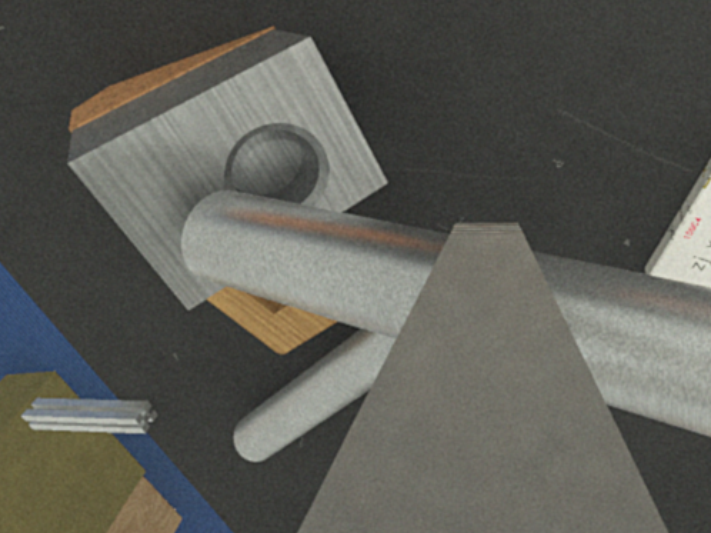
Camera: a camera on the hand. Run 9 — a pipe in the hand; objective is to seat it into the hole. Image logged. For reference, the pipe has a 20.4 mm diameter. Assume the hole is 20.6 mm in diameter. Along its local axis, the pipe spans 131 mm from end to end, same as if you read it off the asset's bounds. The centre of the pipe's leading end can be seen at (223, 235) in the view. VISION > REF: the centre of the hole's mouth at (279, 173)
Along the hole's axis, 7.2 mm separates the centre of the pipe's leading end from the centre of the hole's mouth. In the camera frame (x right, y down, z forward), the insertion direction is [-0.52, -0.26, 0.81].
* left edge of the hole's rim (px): (233, 180)
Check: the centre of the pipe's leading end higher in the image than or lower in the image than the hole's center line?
lower
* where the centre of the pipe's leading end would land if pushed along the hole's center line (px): (217, 225)
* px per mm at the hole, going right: 4.3
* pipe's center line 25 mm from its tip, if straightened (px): (245, 278)
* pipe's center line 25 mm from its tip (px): (305, 256)
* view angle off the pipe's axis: 40 deg
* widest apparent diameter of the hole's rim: 89 px
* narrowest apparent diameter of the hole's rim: 82 px
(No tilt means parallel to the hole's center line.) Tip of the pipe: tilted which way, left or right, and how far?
30° to the left
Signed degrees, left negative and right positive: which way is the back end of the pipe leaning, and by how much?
+30°
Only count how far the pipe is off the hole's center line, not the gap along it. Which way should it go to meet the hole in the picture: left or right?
Right
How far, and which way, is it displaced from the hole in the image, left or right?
15.0 mm left
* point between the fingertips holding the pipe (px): (487, 291)
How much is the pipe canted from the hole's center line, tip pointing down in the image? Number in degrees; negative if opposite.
1
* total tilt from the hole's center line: 30 deg
